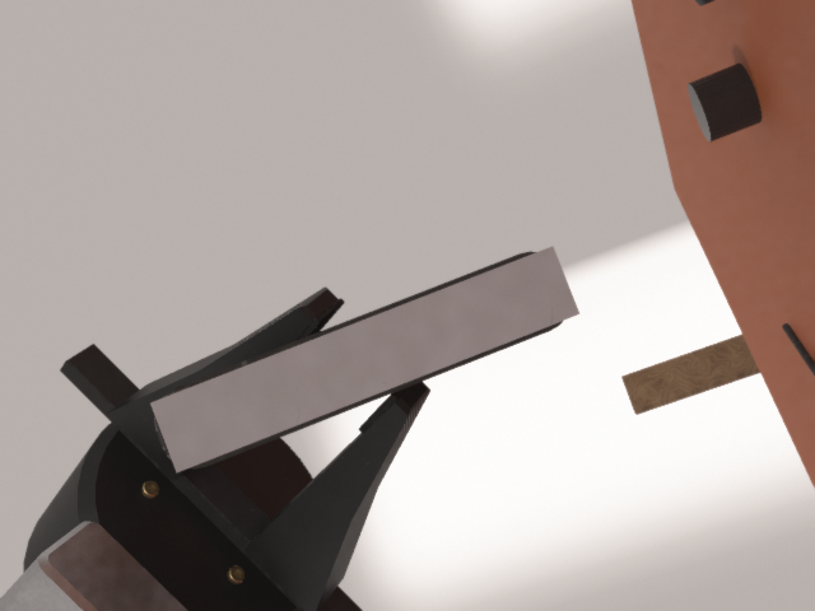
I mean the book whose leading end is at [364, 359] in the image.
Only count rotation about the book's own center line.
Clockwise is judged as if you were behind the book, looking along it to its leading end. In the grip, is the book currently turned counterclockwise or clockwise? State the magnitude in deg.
Counterclockwise, 24.2°
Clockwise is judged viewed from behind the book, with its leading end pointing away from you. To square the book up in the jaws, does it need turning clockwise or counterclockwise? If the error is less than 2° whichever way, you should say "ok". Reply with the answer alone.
Clockwise
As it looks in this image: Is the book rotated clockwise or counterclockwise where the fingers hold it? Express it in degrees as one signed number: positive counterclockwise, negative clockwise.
-24.2
